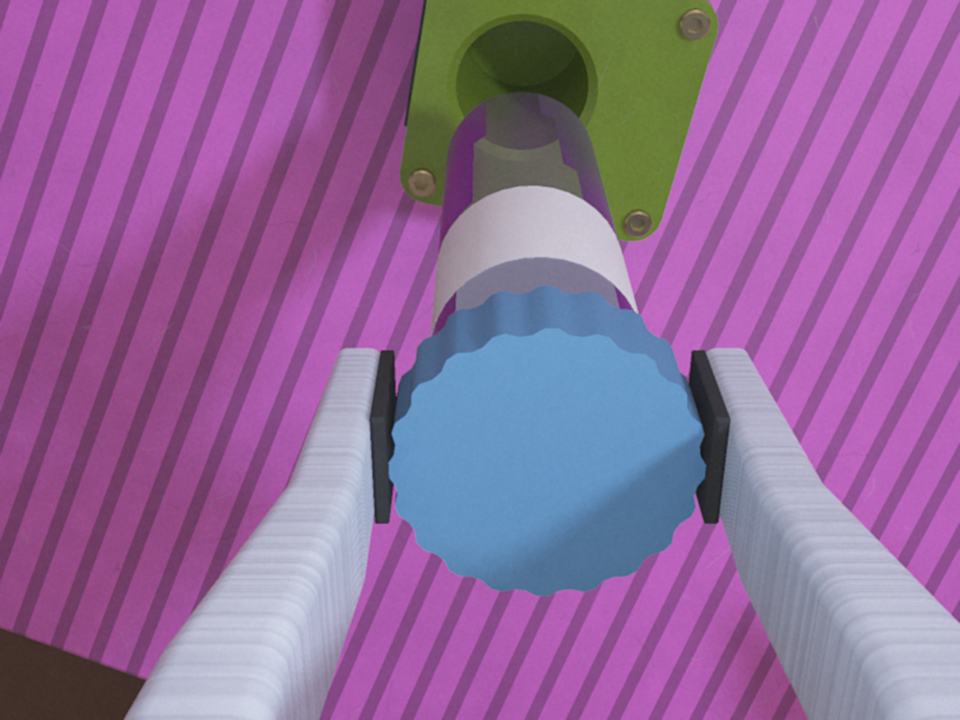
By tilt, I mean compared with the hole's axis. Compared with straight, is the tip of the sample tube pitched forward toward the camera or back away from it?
The tip is pitched back away from the camera.
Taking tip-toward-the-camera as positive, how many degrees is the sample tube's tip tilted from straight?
-4 degrees
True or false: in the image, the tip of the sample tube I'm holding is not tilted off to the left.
False
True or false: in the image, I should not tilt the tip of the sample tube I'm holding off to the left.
True
